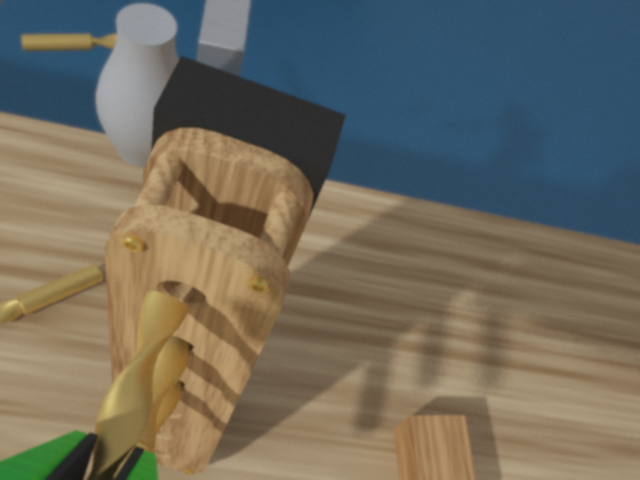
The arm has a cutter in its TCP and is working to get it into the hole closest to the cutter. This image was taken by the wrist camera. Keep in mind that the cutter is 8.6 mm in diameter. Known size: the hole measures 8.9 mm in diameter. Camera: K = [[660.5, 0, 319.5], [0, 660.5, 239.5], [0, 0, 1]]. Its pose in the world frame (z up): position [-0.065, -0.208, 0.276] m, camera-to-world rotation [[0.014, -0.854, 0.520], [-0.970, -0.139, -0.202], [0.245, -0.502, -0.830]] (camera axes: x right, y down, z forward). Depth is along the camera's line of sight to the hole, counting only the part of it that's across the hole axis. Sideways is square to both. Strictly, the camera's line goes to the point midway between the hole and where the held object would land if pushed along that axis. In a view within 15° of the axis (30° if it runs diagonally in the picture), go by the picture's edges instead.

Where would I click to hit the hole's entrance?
(182, 295)

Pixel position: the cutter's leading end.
(168, 300)

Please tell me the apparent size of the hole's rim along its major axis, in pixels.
45 px

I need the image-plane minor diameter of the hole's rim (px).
19 px

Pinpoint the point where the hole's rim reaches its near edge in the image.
(186, 286)

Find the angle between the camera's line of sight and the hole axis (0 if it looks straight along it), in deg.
64.7°

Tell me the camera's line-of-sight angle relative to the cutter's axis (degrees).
64.3°

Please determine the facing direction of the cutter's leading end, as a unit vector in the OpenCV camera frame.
[0.19, -0.80, 0.56]

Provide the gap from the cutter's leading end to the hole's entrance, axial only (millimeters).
3.5 mm

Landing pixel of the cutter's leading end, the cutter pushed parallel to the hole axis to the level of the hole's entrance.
(174, 284)

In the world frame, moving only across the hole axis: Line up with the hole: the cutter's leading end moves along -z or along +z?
-z

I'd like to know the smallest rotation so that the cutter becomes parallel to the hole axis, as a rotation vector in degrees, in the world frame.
[0, -1, -2]

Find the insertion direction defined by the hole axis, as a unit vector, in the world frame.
[0.98, -0.22, 0.00]

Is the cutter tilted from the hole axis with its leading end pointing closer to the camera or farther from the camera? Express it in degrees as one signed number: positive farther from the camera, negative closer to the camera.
1.2

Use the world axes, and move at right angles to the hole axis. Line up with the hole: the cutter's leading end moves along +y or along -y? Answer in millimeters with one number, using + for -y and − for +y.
1.9

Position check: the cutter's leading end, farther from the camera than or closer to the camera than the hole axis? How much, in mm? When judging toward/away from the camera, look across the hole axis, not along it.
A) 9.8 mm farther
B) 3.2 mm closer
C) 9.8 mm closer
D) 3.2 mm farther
B

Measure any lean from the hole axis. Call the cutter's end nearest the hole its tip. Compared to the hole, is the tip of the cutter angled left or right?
Left.
